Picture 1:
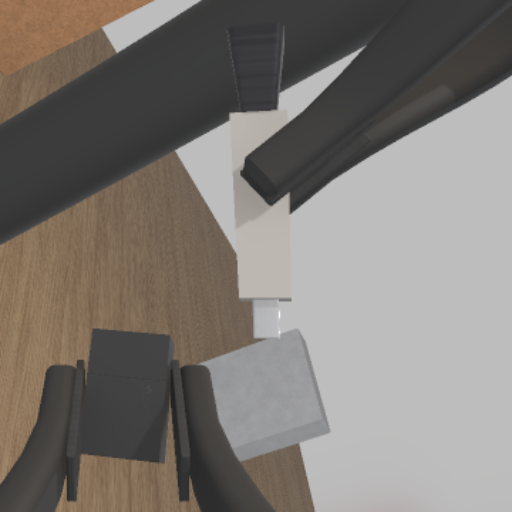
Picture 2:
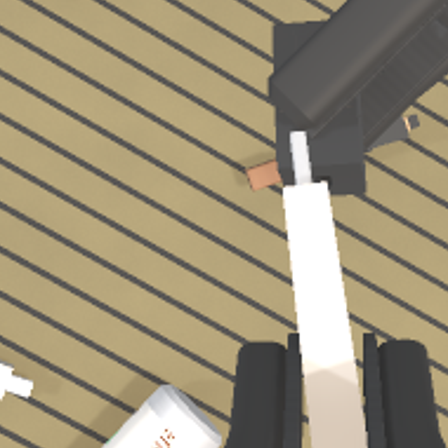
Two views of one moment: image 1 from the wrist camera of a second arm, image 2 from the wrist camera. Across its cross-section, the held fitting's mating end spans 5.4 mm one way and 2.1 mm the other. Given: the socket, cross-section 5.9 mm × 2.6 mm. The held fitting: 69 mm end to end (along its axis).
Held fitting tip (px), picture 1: [266, 338]
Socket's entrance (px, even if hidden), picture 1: [134, 336]
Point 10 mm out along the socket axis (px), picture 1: [139, 289]
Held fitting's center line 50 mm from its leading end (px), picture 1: [258, 112]
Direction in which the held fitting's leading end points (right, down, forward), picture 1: [-0.02, 0.96, -0.29]
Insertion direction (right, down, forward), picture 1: [-0.11, 0.93, -0.36]
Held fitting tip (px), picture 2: [297, 136]
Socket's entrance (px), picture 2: [323, 181]
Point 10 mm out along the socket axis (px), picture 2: [326, 244]
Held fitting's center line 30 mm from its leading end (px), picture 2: [328, 364]
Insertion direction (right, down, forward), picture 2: [-0.03, -0.90, 0.43]
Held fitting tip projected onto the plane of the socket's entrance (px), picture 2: [297, 121]
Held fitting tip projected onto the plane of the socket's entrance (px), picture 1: [266, 349]
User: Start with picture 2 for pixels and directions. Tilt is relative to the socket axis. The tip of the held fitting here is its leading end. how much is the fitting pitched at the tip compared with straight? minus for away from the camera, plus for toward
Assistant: +4.0°
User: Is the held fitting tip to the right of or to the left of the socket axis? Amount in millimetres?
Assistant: Left, 3.4 mm
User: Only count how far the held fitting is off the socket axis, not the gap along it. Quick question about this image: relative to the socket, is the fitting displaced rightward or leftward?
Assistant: It's displaced leftward.
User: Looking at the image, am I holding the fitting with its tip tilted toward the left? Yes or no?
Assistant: Yes
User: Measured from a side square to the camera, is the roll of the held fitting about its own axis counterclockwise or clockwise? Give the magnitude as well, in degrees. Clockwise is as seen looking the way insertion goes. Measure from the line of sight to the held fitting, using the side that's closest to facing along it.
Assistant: Hard to tell from this view: somewhere between 25.0° clockwise and 3.0° counterclockwise. A closer look or another angle would help.
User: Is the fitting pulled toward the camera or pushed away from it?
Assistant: pulled
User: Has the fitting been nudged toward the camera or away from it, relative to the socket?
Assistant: Toward it
